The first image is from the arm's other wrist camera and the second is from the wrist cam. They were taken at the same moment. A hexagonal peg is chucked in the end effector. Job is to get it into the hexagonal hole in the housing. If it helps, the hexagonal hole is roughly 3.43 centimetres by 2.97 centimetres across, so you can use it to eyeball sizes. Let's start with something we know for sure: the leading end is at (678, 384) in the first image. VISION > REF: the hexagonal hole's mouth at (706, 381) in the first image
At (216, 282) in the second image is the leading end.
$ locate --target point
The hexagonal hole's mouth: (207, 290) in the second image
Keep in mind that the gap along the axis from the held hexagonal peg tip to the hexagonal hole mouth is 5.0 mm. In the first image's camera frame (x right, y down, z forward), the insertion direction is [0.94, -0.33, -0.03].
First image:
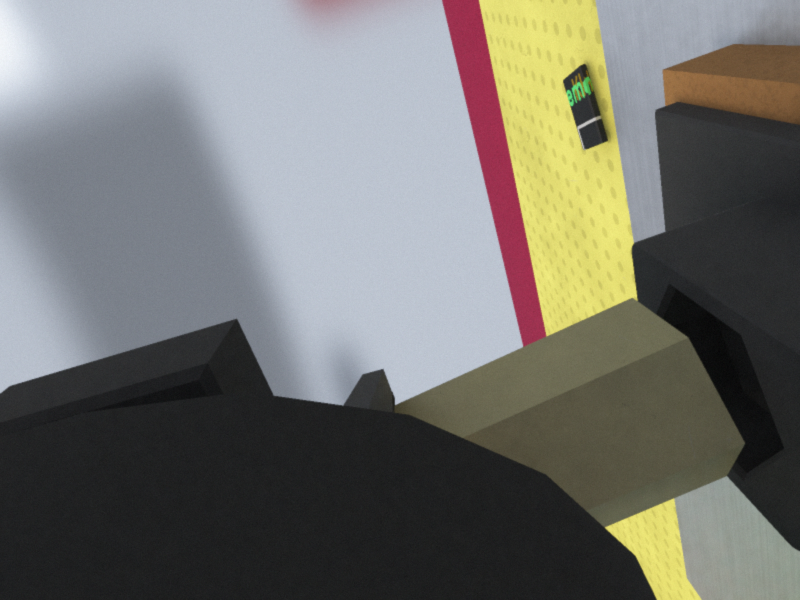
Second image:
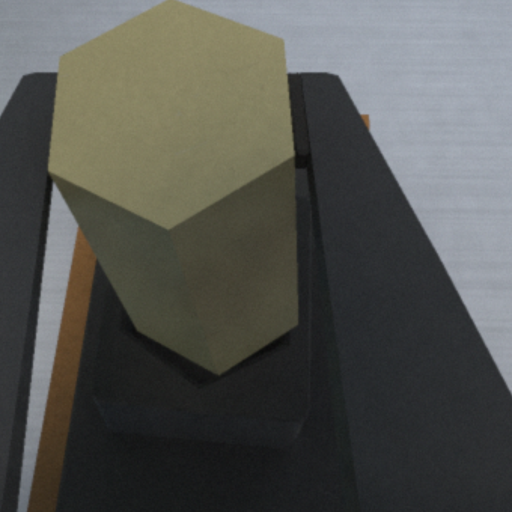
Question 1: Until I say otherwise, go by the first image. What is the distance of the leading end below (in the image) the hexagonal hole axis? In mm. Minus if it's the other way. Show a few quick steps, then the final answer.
Leading end at (678, 384), hexagonal hole at (706, 381)
Gap along the axis ≈ 5.0 mm
Pushed straight in, it lands at (705, 374)
Its miss has a component of 6.3 px up in the image
Scale that way ≈ 6.08 px/mm
Offset = 6.3 / 6.08 = 1.0 mm
=> -1.0
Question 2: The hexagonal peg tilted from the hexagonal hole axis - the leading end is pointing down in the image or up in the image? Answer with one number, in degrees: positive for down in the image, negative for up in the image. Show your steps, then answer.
Leading end at (678, 384)
30 mm back along its center line: (519, 453)
If it were straight, that would be at (514, 440)
The difference has a component of 14.1 px down in the image
At about 5.96 px/mm, that's 14.1 / 5.96 = 2.4 mm
Its back end leans asin(2.4 / 30) = 5° that way, so its leading end points up in the image
=> -5
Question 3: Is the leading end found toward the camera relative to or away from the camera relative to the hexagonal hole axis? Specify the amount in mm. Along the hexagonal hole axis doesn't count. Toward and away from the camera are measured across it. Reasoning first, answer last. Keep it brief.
The first image: leading end at (678, 384), hexagonal hole at (706, 381)
The second image: leading end at (216, 282), hexagonal hole at (207, 290)
Let g be the gap along the axis, d the offset away from the first image's camera, and s the offset downward in the first image
s ≈ -1.0 mm
In the first image it looks 4.2 mm out along the axis: 0.92 g + 0.4 d = 4.2
In the second image it looks 1.5 mm across the axis (right is positive): -0.67 d - 0.74 s = 1.5
Solving: g = 5.1 mm, d = -1.1 mm
=> Toward, 1.1 mm
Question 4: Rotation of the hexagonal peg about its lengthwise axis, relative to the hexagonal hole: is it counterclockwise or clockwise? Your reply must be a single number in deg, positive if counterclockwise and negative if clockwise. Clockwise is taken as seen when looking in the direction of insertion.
+6
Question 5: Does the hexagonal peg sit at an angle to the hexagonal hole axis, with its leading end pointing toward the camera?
Yes
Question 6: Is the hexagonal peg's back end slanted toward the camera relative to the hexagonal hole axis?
No
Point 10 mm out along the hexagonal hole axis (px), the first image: (651, 400)
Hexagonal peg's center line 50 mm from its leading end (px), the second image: (182, 151)
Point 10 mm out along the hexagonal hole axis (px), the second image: (208, 272)
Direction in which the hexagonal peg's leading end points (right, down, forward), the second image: [0.13, 0.55, 0.82]
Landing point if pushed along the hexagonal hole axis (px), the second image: (215, 292)
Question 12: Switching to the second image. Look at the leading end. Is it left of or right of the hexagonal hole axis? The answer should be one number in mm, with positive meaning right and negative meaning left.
+1.5
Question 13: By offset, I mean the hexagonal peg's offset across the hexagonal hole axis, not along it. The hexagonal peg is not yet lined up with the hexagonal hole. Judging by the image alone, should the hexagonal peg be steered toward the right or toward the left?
Toward the left
